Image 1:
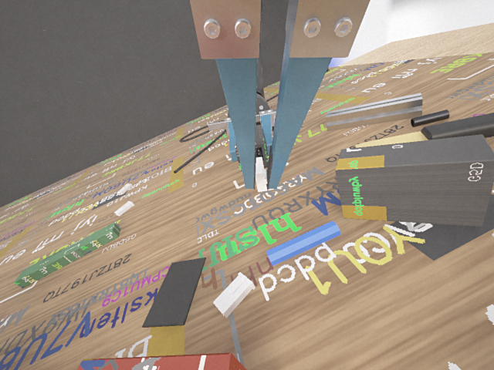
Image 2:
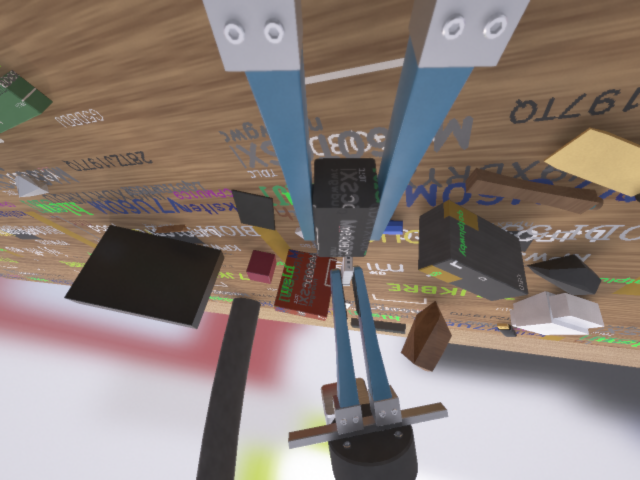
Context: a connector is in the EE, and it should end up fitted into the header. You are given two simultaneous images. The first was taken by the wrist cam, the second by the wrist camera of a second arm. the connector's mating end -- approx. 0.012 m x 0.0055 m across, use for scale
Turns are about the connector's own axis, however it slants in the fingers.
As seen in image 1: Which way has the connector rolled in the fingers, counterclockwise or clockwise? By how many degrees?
Counterclockwise, 11°

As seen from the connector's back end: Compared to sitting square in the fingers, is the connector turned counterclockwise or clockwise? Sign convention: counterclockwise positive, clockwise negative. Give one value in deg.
11

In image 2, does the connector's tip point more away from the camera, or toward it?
Toward
